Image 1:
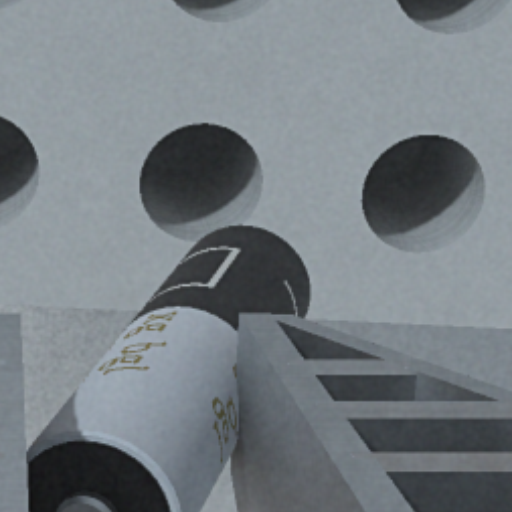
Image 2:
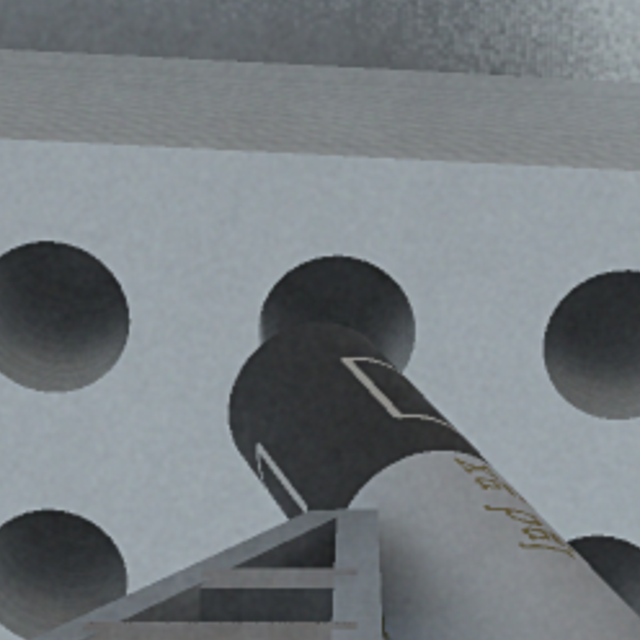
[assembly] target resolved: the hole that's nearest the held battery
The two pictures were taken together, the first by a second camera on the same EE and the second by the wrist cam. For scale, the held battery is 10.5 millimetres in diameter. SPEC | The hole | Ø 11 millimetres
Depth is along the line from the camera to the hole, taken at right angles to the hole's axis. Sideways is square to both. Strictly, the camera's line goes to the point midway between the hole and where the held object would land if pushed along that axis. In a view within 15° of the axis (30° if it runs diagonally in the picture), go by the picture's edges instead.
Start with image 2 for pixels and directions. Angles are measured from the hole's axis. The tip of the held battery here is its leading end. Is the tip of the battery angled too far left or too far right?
Too far left
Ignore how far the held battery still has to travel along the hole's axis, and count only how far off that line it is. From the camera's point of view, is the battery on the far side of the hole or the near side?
The near side
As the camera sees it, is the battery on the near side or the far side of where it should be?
the near side
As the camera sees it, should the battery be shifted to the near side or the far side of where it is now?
the far side
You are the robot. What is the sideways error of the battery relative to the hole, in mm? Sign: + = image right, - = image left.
-1.6 mm
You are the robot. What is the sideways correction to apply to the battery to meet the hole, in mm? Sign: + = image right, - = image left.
+1.6 mm
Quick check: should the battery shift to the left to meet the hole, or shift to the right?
It should shift to the right.
